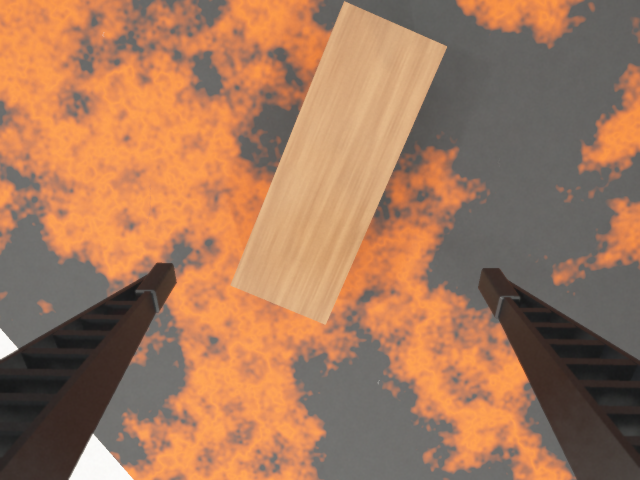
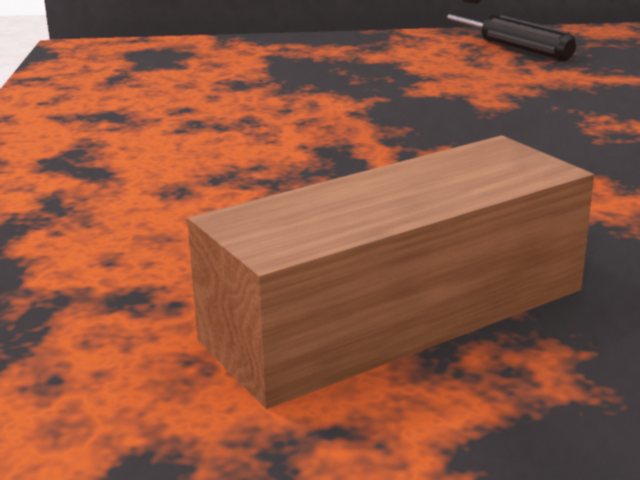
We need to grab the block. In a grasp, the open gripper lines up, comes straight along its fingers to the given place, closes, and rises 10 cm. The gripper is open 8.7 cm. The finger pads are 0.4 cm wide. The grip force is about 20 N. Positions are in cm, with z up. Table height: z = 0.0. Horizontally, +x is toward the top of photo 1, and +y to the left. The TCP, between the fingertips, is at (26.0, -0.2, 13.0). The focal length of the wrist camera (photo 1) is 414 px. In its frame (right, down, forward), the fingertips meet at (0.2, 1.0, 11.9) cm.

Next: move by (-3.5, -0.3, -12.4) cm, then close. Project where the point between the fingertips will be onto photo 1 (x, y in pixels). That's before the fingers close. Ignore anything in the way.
(331, 289)

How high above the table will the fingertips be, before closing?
0.6 cm

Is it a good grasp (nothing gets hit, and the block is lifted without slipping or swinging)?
No

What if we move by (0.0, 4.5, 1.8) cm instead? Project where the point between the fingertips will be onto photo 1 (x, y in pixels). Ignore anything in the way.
(143, 289)

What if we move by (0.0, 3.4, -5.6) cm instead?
(247, 247)

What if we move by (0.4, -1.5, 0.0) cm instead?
(379, 262)

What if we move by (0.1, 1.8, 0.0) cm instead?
(262, 270)

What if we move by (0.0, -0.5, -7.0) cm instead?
(337, 243)

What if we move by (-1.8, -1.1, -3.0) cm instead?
(357, 305)

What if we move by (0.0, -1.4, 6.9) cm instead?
(439, 395)
